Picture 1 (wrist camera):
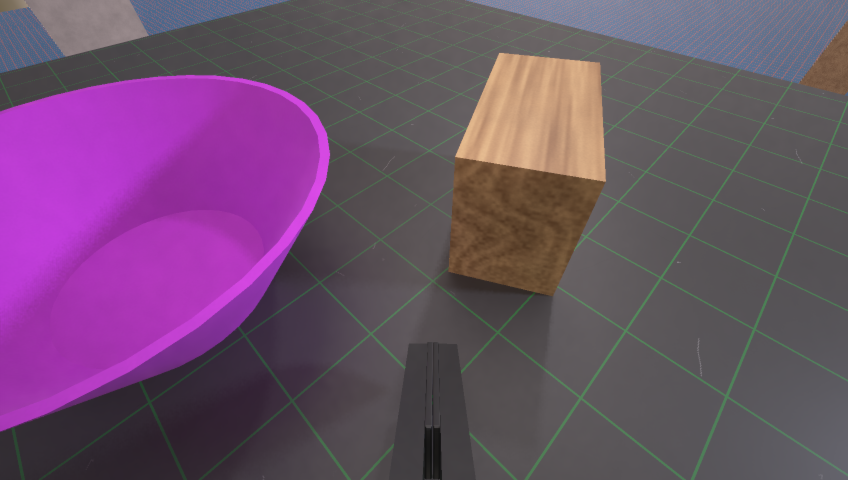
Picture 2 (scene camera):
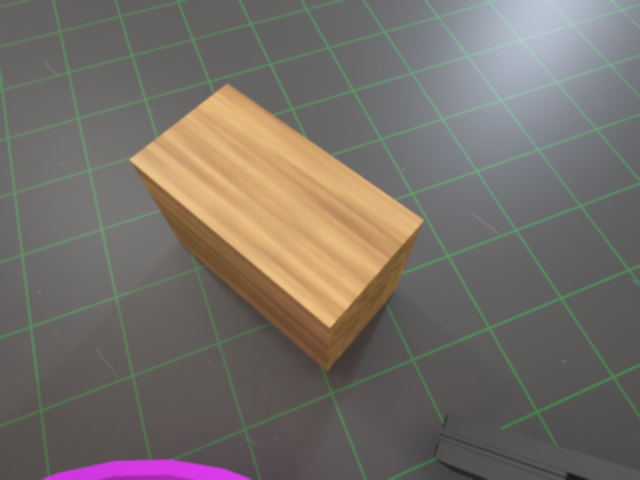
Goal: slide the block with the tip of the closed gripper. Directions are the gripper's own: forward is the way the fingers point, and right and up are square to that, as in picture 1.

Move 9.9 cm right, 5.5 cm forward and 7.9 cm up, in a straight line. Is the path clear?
No.

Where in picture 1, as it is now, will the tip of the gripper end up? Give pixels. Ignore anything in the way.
[659, 133]
